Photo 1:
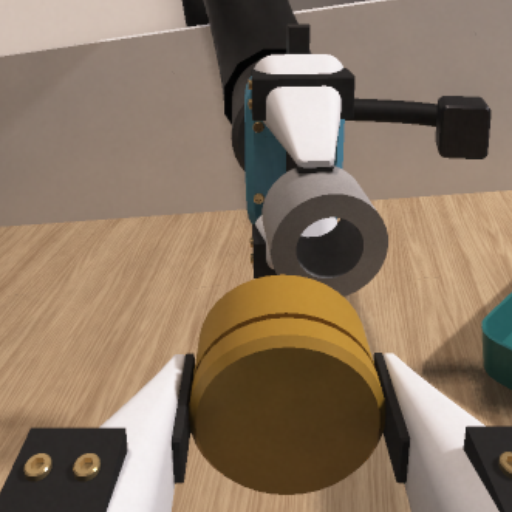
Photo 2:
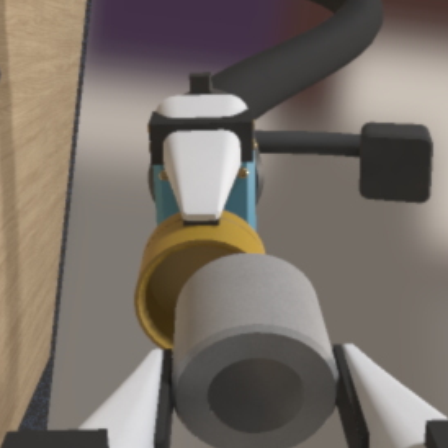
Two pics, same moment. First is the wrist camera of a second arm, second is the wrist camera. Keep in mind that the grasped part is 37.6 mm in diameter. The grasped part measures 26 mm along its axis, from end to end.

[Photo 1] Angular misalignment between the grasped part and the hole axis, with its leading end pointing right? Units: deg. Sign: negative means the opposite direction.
5
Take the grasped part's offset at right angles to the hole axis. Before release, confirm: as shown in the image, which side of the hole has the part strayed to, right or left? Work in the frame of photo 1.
Right
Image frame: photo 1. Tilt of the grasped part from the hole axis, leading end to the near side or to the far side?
far side
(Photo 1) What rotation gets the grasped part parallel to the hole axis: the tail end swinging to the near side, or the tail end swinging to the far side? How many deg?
far side, 2°
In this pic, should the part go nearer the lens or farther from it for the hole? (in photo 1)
Farther
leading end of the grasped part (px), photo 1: (330, 248)
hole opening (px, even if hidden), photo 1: (282, 348)
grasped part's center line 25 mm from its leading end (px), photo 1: (313, 211)
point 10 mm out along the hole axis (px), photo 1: (280, 323)
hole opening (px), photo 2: (203, 302)
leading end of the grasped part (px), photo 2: (247, 313)
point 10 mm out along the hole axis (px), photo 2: (203, 322)
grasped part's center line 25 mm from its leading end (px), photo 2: (255, 394)
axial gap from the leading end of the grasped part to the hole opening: 29 mm
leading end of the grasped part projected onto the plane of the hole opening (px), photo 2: (241, 254)
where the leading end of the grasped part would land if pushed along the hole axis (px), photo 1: (345, 307)
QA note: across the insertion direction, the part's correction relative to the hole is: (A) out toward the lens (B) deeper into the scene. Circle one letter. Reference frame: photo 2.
B
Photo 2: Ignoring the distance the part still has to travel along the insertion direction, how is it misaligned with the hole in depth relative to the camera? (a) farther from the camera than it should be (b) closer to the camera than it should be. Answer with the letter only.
b
